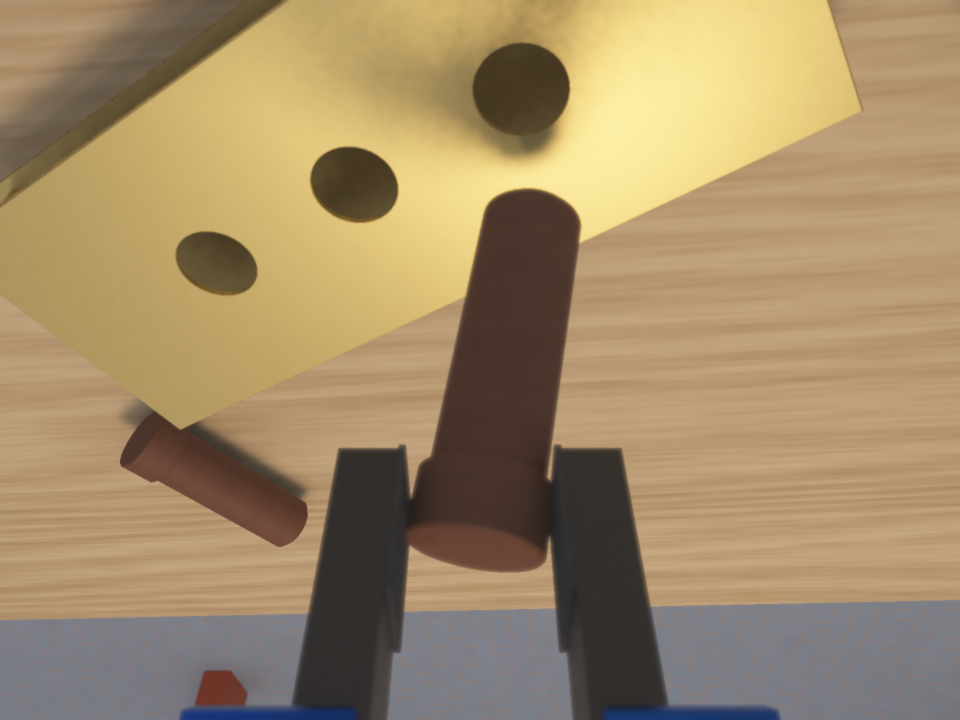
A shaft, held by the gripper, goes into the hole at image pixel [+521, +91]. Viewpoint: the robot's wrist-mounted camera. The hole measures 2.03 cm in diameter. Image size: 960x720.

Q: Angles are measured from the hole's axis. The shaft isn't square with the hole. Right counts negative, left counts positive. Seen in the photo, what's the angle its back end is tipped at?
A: 9°
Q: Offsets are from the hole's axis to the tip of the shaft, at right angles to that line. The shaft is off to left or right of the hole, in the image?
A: Right
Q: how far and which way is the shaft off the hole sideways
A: 2 mm right
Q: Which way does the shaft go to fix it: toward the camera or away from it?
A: Toward the camera, 15 mm.
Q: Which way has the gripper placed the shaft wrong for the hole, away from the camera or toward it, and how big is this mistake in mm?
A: Away from the camera, 15 mm.
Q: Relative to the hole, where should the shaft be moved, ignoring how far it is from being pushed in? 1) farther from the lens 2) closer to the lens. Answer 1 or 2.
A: 2
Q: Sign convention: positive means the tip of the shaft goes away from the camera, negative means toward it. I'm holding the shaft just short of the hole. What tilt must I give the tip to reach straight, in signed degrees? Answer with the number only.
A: 15
